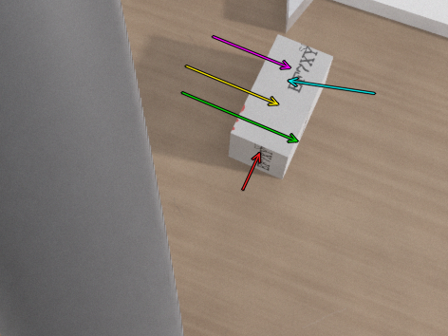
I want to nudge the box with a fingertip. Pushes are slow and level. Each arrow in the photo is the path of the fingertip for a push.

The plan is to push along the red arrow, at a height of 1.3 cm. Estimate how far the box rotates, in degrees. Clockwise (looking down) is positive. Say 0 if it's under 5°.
0
